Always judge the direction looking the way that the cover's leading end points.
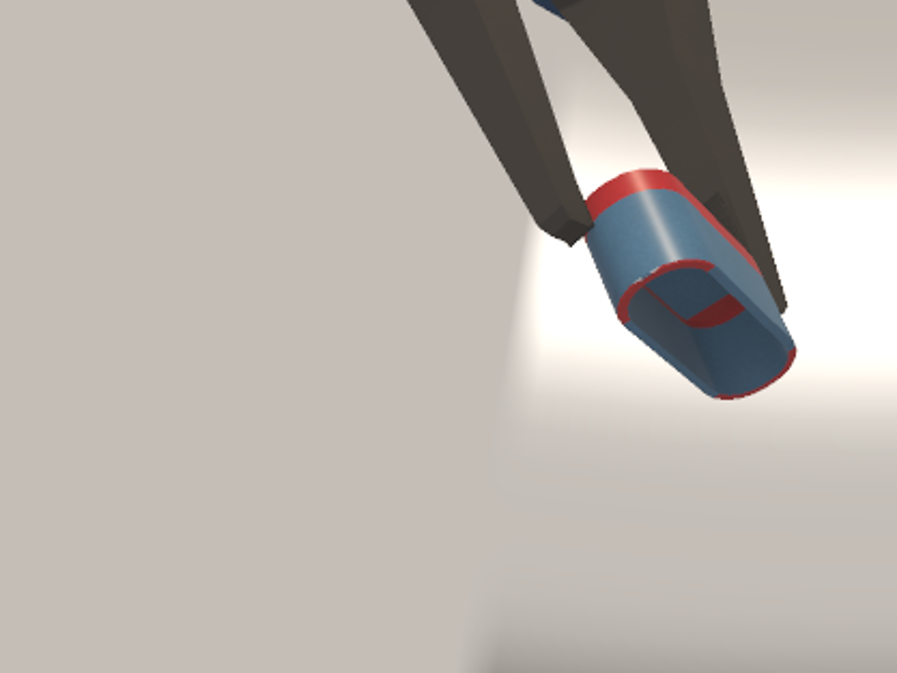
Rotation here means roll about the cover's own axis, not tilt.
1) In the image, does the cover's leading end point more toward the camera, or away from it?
toward
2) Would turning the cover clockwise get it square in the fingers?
yes
